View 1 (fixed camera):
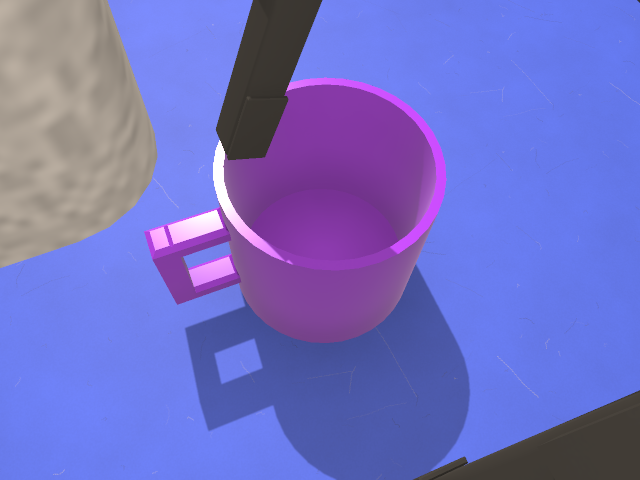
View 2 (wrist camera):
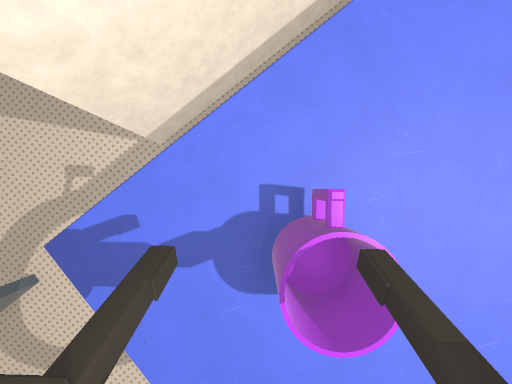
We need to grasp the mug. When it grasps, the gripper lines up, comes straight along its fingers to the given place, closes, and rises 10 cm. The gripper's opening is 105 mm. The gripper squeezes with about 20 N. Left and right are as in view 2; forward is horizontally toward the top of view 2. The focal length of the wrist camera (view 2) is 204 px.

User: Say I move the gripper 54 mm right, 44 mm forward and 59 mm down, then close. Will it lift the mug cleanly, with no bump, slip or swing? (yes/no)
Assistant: yes

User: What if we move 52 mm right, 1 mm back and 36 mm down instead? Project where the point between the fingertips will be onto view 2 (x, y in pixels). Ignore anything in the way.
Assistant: [333, 242]

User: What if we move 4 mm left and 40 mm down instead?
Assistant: [259, 239]

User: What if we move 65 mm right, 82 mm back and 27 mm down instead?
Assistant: [356, 358]

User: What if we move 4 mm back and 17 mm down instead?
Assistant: [265, 253]
